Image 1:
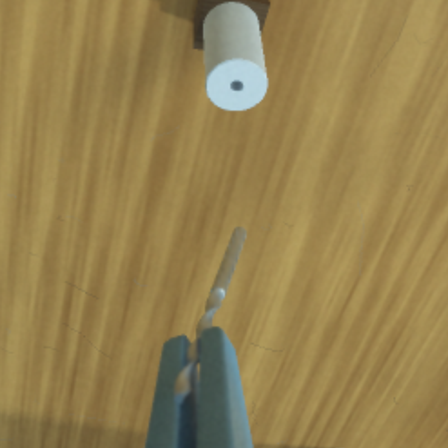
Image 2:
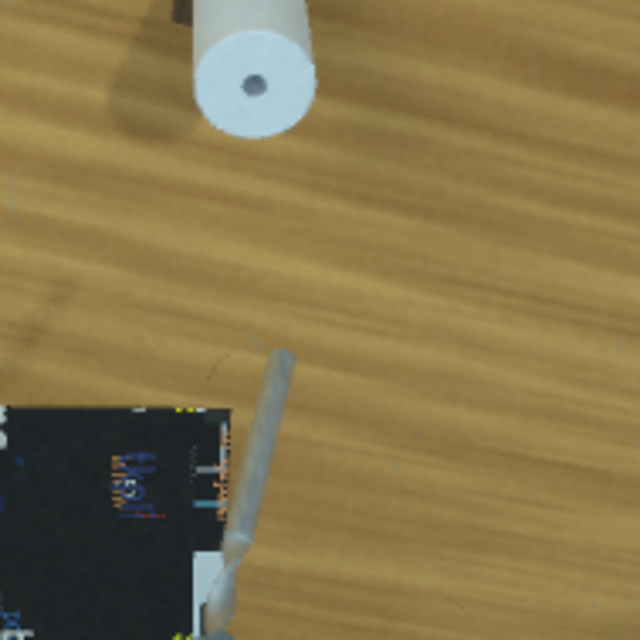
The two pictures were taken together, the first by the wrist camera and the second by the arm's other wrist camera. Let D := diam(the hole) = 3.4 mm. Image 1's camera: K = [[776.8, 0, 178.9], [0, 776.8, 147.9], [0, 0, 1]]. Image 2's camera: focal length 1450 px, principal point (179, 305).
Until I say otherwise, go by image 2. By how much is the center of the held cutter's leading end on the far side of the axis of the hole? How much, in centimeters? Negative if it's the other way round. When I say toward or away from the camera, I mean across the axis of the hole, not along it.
+0.2
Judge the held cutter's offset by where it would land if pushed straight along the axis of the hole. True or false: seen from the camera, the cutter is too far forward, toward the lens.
False
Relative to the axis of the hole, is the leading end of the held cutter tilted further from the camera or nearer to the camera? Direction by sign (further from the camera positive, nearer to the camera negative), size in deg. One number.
-13
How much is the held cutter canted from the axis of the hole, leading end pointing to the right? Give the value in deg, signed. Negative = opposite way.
+15
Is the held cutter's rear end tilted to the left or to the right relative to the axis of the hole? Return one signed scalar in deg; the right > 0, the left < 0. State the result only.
-15
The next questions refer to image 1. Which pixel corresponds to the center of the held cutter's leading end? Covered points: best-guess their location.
(240, 231)
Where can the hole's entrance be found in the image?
(236, 86)
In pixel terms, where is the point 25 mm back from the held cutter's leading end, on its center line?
(215, 299)
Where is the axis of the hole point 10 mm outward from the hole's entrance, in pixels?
(238, 107)
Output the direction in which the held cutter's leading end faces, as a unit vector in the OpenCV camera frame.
[0.25, -0.41, 0.88]
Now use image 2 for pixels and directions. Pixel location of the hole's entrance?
(255, 87)
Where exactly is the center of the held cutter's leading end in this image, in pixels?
(283, 355)
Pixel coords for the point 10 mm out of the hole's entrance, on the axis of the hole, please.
(257, 125)
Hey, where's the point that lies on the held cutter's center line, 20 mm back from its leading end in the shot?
(244, 511)
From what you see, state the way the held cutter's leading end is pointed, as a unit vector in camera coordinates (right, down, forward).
[0.24, -0.77, 0.60]
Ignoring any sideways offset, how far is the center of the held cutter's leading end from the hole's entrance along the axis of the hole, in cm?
5.5 cm
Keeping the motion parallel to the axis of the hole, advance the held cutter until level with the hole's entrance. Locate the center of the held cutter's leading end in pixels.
(263, 99)
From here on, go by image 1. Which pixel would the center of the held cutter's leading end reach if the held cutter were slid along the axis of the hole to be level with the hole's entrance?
(229, 90)
